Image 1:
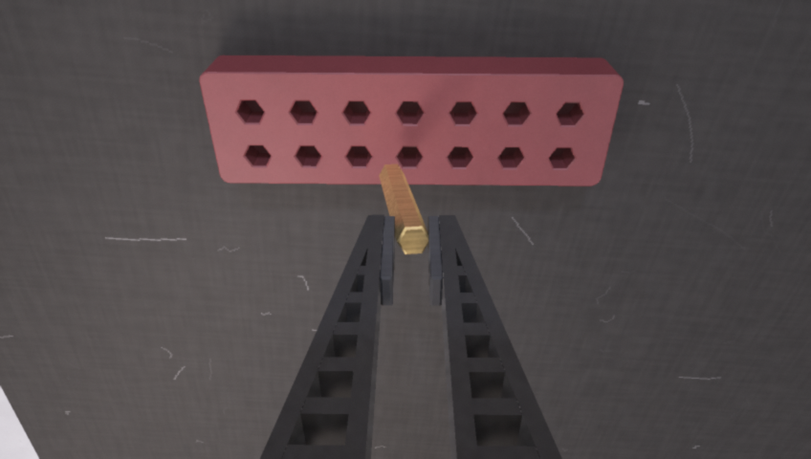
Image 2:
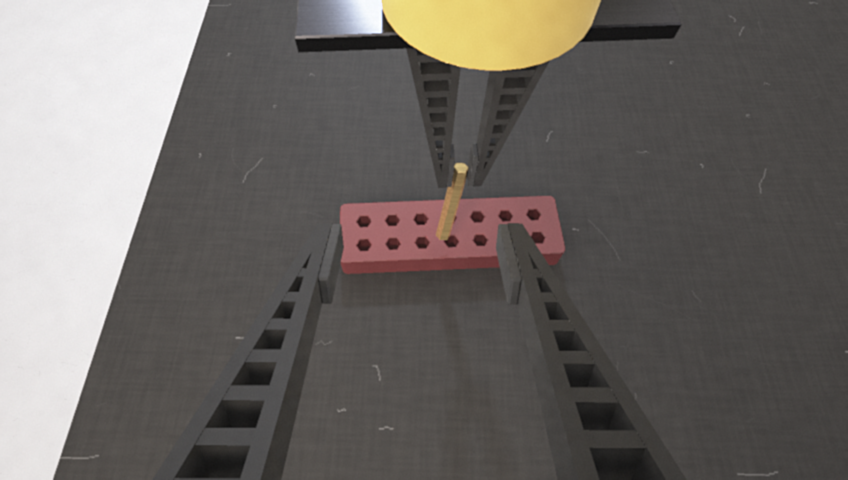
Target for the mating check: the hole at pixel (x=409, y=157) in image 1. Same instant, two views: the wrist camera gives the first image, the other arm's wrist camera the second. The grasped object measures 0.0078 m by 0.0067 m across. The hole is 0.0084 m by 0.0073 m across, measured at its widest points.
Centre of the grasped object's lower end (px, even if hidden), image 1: (391, 174)
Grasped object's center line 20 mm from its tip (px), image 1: (398, 196)
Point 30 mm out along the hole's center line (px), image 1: (409, 208)
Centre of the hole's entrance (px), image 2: (451, 241)
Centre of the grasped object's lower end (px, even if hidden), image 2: (442, 235)
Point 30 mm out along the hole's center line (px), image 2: (455, 213)
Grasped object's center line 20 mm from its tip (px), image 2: (449, 210)
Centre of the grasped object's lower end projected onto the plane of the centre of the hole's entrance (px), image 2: (441, 243)
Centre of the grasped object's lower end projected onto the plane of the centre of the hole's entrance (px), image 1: (392, 160)

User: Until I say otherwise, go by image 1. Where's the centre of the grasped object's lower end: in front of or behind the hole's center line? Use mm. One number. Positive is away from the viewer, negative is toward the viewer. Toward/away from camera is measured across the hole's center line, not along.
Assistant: 1.3

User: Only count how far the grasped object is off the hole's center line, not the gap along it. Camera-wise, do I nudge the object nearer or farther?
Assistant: nearer

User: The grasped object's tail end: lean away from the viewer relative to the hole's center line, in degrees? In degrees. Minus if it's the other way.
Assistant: -11.9

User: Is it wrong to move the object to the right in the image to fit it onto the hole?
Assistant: No

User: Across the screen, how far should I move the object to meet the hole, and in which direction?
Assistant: 5.5 mm to the right

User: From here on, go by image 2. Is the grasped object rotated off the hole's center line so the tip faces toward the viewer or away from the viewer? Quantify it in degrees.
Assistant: Toward, 13.0°

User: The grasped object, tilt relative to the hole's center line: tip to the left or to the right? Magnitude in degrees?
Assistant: Left, 5.3°
